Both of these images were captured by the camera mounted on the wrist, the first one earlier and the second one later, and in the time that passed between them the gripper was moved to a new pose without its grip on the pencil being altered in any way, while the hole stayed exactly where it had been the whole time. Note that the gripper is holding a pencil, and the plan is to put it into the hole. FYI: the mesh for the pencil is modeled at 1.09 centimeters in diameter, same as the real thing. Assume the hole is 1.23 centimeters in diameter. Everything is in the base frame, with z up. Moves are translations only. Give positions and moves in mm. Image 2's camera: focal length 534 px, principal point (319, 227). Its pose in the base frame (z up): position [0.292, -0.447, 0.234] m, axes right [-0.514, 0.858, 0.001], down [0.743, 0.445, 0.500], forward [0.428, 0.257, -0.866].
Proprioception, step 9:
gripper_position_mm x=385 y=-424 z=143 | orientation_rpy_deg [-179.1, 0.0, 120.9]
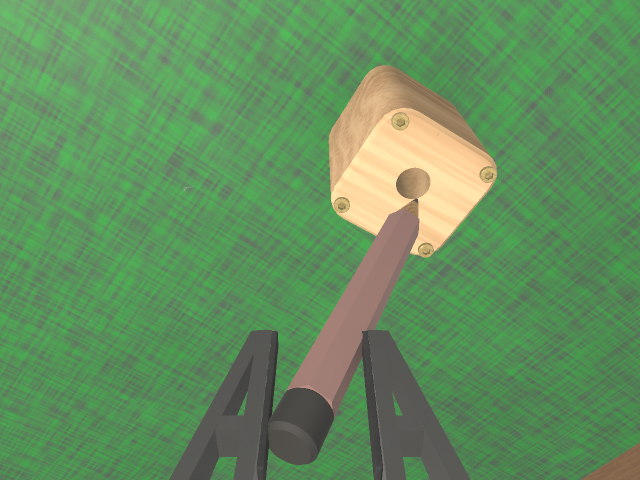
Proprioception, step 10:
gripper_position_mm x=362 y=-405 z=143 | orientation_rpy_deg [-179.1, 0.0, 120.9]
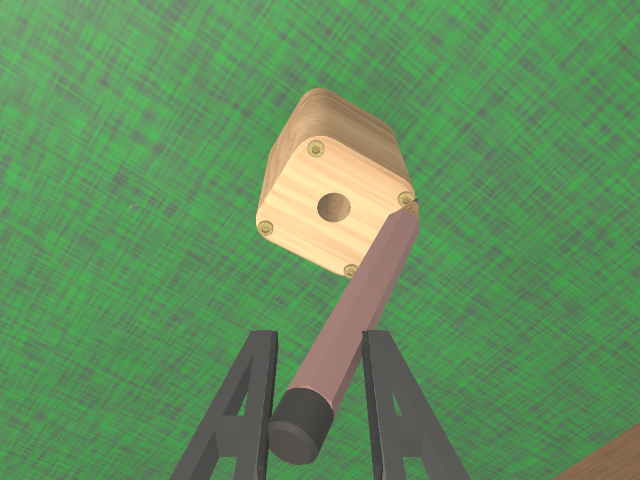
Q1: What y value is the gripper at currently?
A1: -405
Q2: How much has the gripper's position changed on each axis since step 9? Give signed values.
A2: x=-23 y=19 z=0
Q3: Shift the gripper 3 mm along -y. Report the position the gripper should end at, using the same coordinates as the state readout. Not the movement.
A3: x=362 y=-408 z=143
